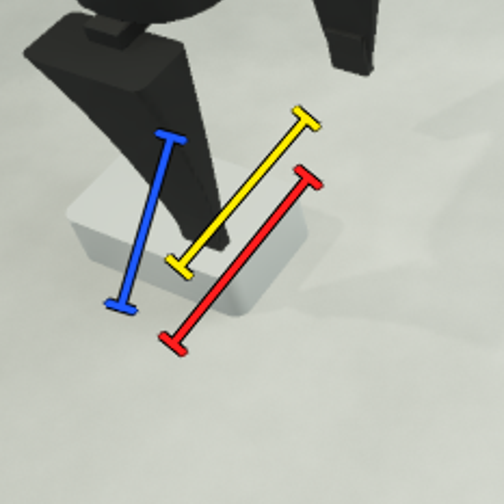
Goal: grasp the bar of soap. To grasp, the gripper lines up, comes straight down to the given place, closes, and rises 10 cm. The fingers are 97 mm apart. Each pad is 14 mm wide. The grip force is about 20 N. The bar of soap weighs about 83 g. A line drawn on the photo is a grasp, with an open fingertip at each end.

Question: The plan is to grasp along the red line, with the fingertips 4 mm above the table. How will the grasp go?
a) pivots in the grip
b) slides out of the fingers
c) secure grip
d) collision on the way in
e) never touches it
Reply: c
